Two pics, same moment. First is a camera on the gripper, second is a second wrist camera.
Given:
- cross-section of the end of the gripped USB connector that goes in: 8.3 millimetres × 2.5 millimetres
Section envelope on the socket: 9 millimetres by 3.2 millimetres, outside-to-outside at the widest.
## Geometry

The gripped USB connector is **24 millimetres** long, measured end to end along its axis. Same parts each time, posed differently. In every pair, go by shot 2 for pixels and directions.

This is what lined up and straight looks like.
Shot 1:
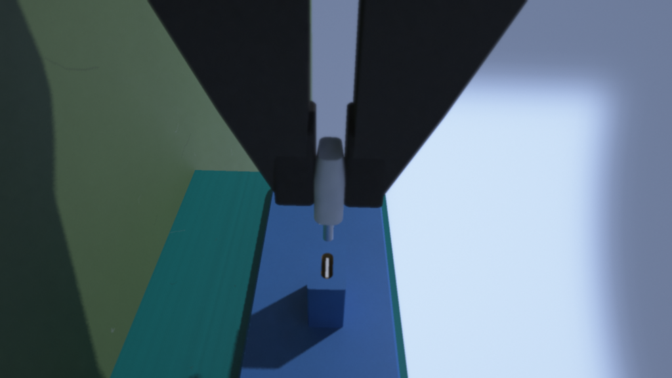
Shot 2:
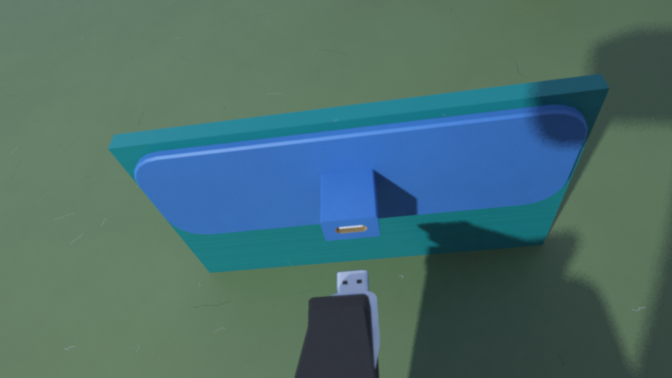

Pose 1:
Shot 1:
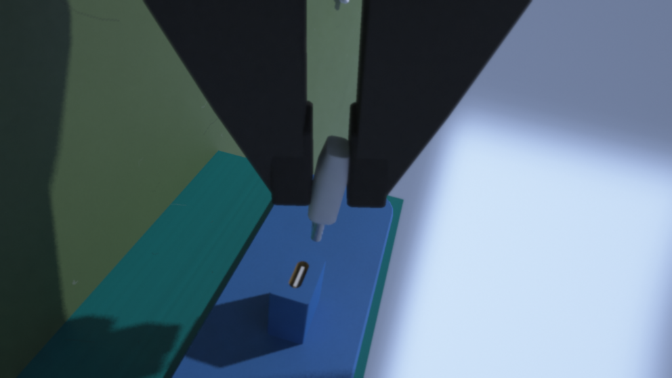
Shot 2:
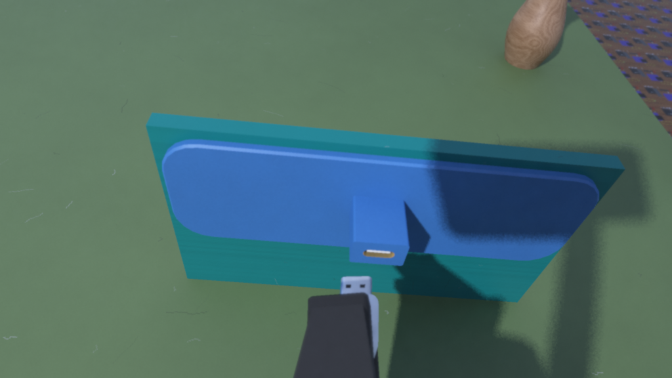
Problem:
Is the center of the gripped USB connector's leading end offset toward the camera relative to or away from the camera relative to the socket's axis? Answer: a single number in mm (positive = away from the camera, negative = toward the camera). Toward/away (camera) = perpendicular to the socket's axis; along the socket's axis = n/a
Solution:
-3

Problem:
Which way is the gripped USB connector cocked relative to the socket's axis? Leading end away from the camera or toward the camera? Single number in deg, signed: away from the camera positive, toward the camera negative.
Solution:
5

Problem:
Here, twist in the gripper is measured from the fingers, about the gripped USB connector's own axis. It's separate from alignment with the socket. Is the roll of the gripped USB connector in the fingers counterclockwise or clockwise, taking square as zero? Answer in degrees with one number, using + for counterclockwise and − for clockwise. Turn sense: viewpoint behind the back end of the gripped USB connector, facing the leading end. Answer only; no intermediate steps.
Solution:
0

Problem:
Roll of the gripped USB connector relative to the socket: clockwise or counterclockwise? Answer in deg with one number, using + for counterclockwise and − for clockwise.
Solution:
15

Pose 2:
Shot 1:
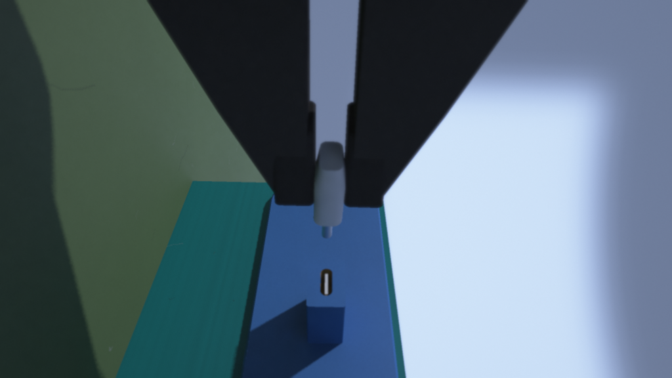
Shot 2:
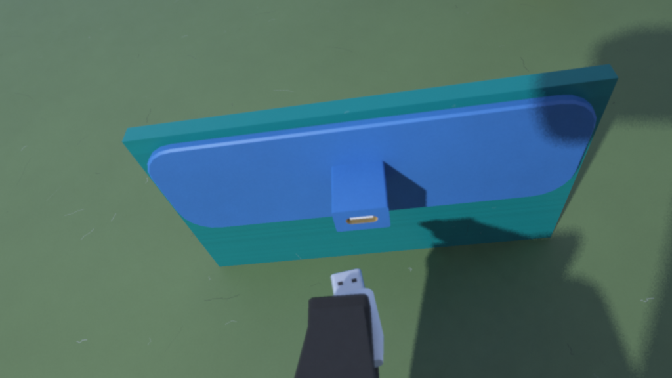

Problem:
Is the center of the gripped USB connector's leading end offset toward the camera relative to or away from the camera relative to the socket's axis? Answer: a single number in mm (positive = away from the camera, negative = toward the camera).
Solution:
1

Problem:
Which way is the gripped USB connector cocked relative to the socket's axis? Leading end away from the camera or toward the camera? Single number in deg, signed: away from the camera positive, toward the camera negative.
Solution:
2

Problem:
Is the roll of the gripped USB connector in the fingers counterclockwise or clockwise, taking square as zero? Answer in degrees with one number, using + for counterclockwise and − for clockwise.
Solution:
0

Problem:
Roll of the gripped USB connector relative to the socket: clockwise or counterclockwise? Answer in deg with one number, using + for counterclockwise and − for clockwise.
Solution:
0

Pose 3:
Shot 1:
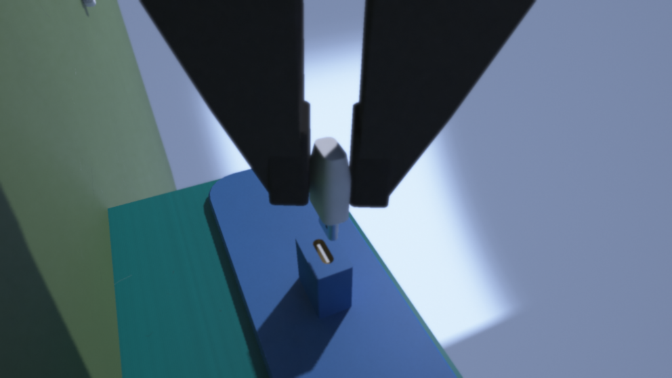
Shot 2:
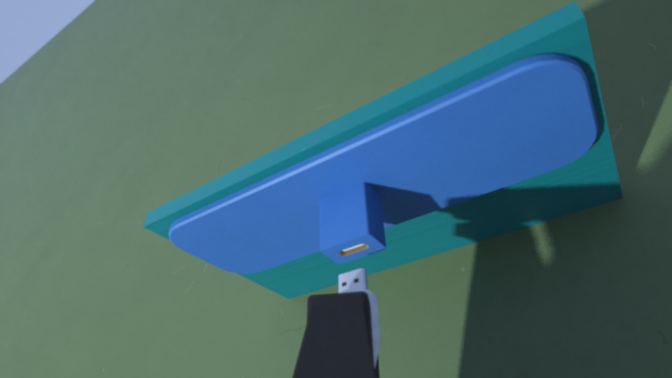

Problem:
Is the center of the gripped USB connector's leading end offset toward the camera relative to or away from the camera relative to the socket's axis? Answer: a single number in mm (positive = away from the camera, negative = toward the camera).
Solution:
-1

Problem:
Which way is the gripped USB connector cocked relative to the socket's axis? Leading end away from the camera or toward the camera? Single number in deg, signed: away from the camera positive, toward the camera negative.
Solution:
2

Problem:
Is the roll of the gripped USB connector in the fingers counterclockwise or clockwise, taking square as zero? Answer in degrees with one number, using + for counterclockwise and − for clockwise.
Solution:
24

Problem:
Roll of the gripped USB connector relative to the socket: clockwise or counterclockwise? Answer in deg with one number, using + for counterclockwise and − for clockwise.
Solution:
-1
